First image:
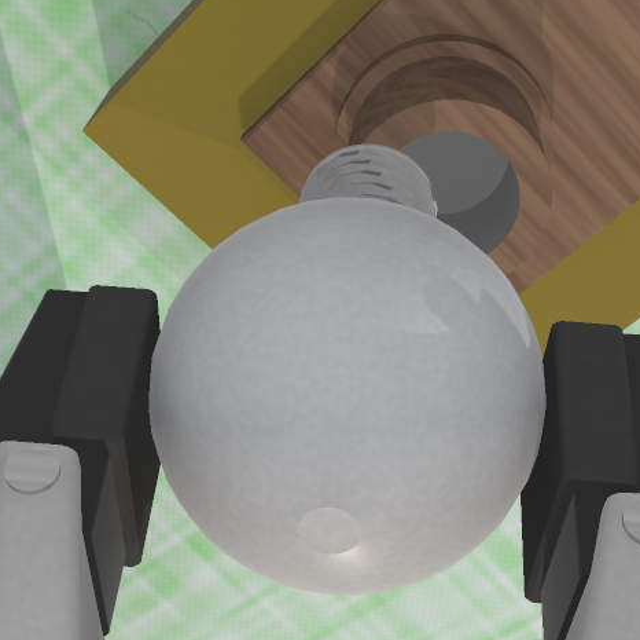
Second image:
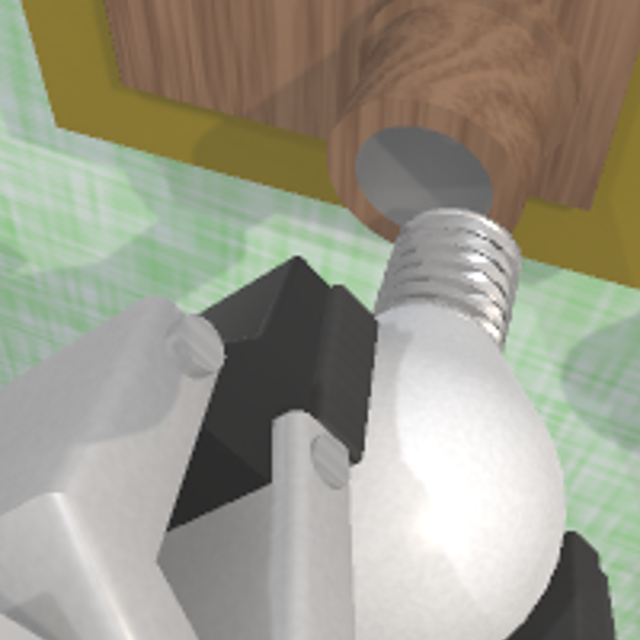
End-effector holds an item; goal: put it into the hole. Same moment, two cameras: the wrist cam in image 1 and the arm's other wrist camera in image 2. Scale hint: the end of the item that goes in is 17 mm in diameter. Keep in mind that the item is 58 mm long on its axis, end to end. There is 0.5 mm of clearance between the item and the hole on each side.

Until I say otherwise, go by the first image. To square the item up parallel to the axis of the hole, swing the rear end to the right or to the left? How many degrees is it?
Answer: 2° right
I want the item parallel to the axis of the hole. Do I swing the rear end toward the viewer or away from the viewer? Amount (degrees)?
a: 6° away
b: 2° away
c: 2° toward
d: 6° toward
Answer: d
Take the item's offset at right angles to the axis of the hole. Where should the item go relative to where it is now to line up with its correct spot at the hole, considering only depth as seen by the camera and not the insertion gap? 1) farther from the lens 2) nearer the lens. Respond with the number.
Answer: 1
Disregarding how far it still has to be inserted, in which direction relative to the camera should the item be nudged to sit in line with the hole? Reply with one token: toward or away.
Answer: away
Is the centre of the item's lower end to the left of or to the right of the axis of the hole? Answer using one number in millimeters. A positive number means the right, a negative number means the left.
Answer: -10
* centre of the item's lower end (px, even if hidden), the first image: [368, 203]
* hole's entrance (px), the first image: [446, 201]
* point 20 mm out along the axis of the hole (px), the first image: [451, 271]
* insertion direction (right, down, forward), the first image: [0.09, -0.52, 0.85]
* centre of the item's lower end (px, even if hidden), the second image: [458, 253]
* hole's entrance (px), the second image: [423, 183]
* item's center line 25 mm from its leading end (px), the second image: [417, 406]
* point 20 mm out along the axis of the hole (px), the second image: [371, 303]
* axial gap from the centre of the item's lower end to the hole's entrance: 3 mm
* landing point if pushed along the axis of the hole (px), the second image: [465, 236]
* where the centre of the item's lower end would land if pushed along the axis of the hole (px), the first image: [369, 194]
